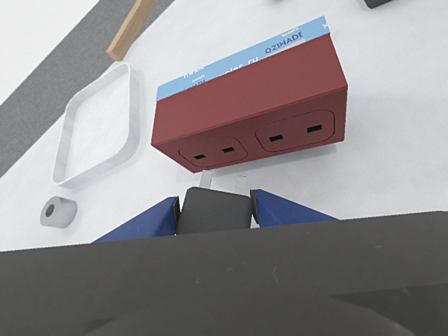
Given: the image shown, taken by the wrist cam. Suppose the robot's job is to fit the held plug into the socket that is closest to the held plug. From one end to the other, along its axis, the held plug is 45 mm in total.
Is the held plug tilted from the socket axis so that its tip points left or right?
Right

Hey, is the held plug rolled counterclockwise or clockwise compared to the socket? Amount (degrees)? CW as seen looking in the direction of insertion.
25° clockwise

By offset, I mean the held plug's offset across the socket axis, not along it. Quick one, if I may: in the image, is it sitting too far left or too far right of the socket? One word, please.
right

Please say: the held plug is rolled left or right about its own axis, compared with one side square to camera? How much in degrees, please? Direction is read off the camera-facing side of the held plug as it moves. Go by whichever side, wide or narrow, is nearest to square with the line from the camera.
4° left

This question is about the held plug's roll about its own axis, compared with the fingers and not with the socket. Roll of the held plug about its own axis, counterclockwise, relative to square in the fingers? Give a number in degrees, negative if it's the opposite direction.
0

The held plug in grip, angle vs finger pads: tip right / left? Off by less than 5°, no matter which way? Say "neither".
Right

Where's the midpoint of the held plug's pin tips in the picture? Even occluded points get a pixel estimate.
(224, 174)

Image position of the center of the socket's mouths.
(213, 153)

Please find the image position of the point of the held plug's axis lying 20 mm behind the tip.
(219, 203)

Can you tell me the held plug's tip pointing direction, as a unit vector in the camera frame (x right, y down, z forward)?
[0.19, -0.87, 0.45]

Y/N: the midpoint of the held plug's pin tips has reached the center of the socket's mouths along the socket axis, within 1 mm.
No

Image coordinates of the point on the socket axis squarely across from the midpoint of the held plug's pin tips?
(213, 176)

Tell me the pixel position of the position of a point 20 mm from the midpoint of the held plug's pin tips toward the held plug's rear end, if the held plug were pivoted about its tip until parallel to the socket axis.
(225, 204)

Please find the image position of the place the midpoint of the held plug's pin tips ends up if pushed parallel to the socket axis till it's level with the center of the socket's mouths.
(224, 151)
